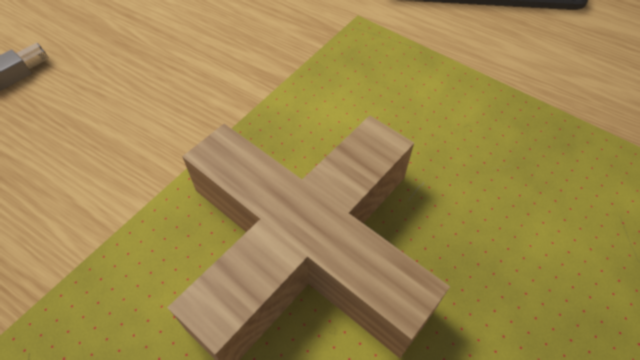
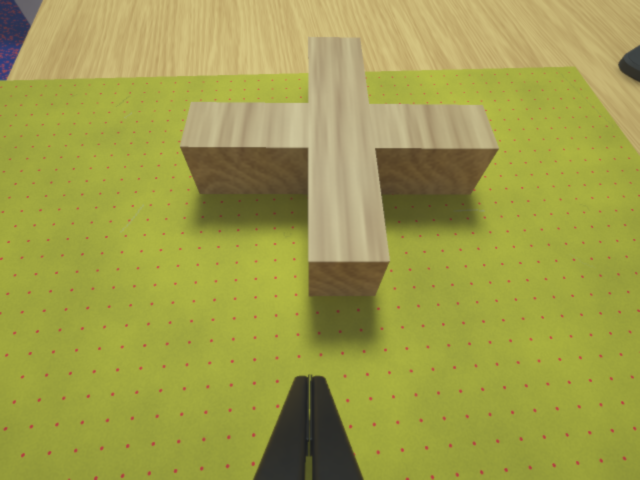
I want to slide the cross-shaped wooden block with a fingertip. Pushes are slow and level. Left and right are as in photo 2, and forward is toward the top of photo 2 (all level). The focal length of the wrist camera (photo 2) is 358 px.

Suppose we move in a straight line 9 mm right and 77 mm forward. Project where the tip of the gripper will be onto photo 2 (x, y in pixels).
[332, 203]

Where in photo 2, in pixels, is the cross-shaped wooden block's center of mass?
[337, 150]

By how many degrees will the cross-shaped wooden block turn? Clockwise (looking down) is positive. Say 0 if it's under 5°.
0

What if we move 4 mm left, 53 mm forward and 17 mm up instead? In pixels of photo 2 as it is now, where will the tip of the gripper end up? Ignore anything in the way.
[301, 225]

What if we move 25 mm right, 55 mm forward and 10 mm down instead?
[366, 256]
